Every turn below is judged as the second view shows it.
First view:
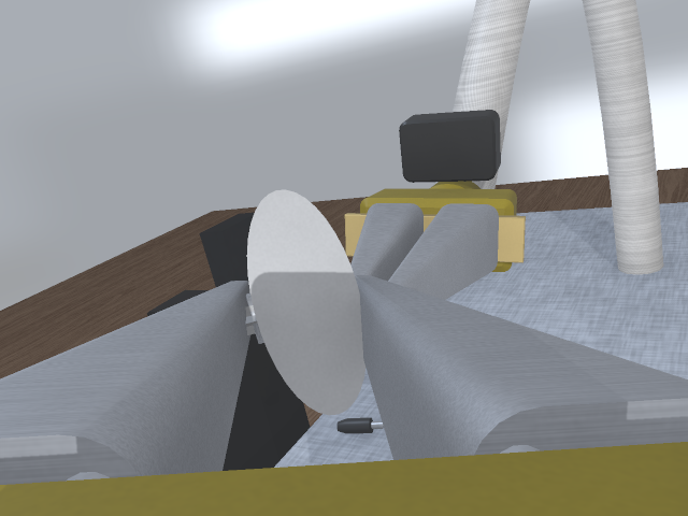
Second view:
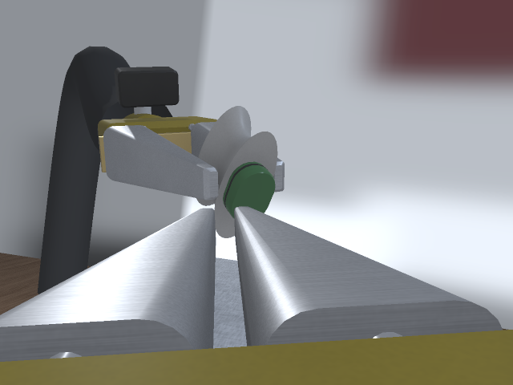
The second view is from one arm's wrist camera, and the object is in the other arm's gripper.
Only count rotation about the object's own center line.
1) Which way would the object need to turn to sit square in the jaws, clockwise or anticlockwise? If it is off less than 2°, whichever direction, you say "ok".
Anticlockwise
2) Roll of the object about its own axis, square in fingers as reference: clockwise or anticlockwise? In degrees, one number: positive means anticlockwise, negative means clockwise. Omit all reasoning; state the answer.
-13
